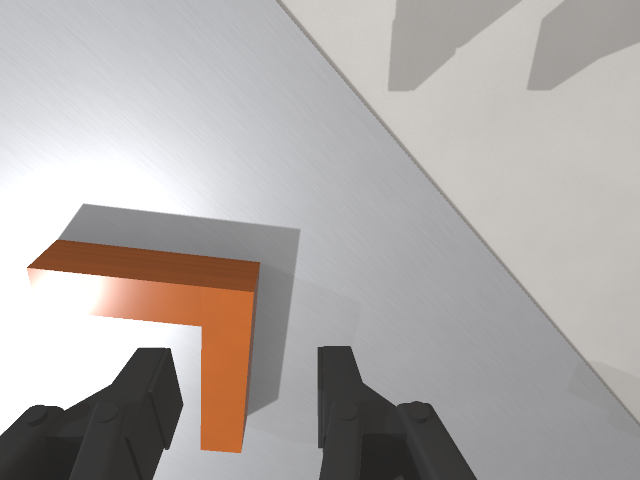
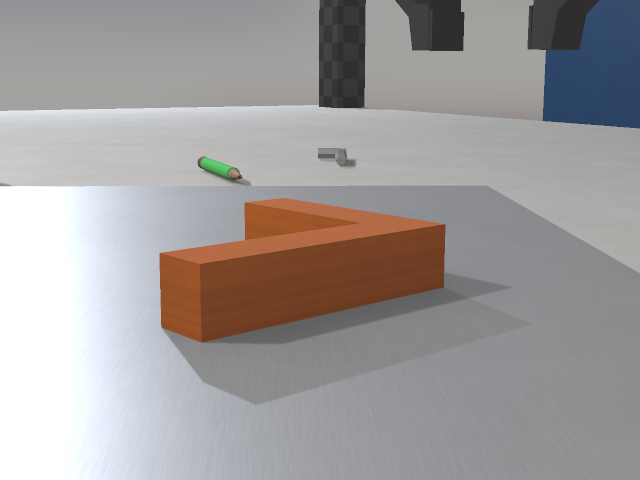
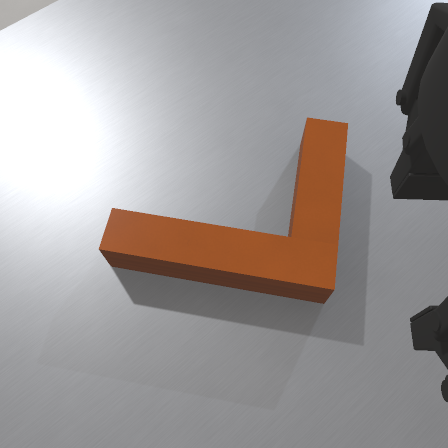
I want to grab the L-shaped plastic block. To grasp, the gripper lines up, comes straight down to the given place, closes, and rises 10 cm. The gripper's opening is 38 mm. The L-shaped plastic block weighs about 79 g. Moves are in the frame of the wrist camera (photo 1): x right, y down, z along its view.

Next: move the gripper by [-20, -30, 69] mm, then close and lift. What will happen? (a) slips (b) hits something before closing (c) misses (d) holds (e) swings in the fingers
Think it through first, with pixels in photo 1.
Open fingertips: [184, 256] and [273, 255]
Their height above the table: 10 mm
Way in: a finger hits the L-shaped plastic block at [177, 283].
Answer: b
